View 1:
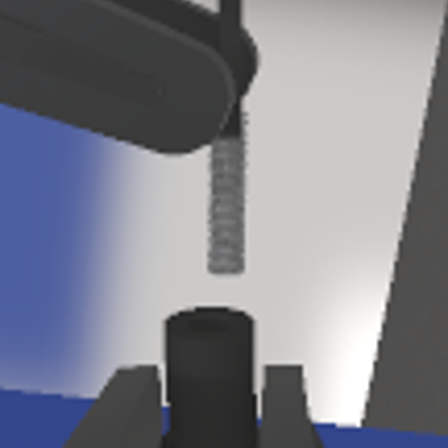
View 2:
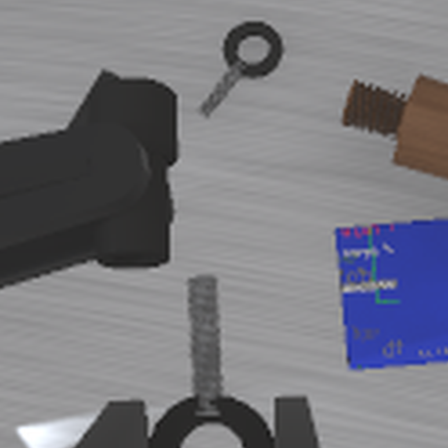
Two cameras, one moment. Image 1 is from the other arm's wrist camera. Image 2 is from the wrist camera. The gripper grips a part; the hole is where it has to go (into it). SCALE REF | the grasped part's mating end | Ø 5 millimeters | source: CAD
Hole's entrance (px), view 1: [209, 323]
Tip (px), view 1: [226, 271]
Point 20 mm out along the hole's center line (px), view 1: [204, 166]
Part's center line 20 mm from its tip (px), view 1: [228, 122]
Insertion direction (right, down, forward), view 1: [0.00, 0.89, 0.45]
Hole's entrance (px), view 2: [132, 260]
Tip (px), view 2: [202, 278]
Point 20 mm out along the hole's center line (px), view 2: [134, 388]
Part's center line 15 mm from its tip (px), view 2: [207, 374]
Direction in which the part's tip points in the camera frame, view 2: [-0.05, -1.00, 0.03]
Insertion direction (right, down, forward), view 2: [-0.03, -1.00, 0.06]
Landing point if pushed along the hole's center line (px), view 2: [202, 258]
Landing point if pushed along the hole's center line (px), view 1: [226, 293]
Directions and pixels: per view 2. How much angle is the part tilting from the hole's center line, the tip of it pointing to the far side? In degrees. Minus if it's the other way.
-2
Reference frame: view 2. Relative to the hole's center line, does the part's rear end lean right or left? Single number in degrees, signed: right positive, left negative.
1
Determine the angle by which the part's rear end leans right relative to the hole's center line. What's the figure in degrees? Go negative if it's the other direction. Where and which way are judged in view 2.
1
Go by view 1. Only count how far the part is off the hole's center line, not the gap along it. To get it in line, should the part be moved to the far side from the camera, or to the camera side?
To the camera side, 10.4 mm.
